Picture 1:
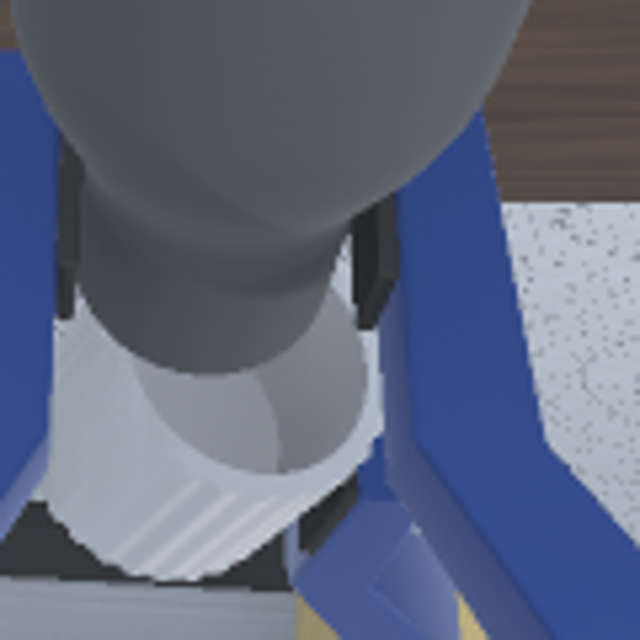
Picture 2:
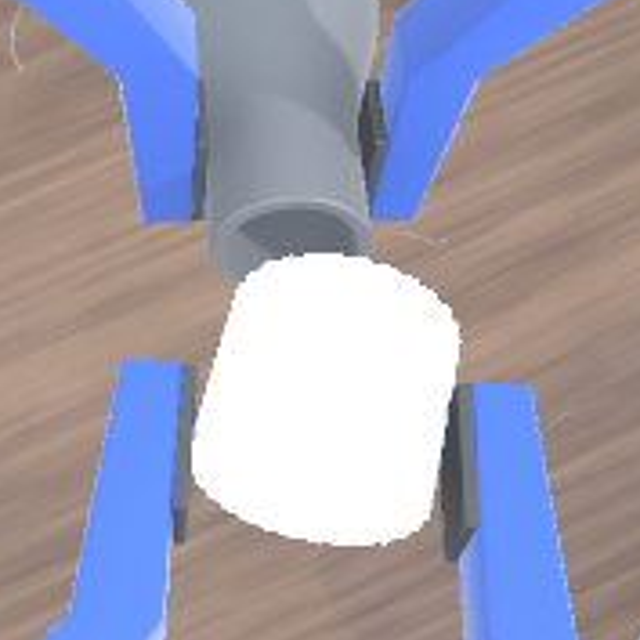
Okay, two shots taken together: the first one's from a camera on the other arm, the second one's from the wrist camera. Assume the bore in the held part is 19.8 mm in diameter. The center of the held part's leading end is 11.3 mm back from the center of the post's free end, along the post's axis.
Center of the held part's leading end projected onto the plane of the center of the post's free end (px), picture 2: [334, 239]
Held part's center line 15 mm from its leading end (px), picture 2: [315, 450]
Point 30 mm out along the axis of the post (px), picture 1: [169, 415]
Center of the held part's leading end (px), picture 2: [345, 327]
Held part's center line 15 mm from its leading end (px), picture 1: [175, 422]
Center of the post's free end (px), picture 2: [290, 250]
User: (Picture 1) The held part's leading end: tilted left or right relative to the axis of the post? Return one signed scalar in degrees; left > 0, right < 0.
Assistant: -16
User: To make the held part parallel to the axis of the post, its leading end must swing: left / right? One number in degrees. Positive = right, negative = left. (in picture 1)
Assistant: -16
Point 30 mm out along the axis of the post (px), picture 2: [315, 502]
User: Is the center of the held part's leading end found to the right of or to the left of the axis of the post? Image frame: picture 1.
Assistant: Right
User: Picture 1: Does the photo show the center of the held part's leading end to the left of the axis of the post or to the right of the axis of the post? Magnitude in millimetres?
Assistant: Right, 5 mm
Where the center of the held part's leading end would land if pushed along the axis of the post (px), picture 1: [268, 282]
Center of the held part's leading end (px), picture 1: [249, 347]
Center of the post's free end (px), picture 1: [201, 257]
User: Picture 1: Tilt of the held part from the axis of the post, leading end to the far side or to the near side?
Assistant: Far side
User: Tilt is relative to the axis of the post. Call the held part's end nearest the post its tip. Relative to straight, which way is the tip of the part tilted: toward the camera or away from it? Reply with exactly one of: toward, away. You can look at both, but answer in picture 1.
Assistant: away
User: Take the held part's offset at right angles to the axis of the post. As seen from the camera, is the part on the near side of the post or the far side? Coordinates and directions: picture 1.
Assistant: near
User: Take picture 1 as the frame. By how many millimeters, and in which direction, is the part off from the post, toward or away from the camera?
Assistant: 1 mm toward the camera
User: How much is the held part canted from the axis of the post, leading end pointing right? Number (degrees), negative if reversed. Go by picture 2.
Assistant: +17
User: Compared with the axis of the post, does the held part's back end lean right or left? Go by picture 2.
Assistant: Left
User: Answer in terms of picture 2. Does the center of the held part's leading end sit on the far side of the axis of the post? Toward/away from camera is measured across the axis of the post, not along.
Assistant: No
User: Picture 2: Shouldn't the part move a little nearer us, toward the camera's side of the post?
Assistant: No
